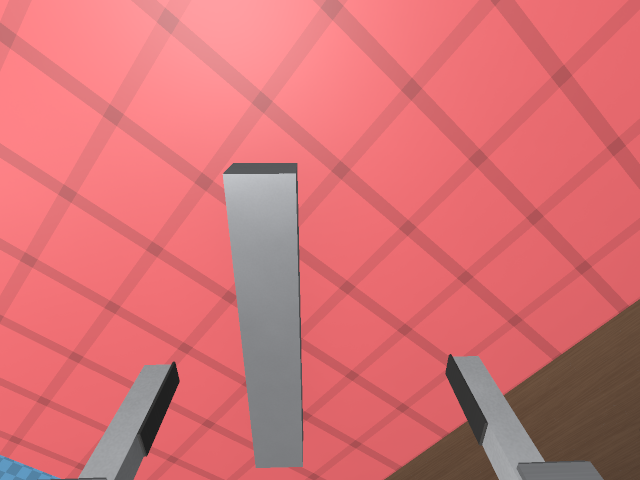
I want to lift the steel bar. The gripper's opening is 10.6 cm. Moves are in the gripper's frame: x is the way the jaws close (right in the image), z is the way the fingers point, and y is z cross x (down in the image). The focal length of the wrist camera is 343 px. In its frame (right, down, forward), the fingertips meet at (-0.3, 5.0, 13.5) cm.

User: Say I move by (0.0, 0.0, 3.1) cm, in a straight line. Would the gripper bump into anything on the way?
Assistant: No

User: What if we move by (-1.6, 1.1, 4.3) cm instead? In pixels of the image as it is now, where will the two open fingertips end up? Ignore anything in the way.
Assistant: (180, 326) and (384, 321)

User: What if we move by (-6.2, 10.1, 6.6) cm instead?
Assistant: (145, 412) and (301, 408)

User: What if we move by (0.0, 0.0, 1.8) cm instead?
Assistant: (191, 340) and (432, 334)

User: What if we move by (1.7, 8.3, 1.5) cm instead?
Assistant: (247, 467) and (445, 460)

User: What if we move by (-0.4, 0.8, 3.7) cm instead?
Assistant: (198, 326) and (410, 321)

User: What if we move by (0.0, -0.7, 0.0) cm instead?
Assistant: (174, 358) and (449, 350)

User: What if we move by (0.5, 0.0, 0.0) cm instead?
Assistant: (191, 370) and (460, 363)
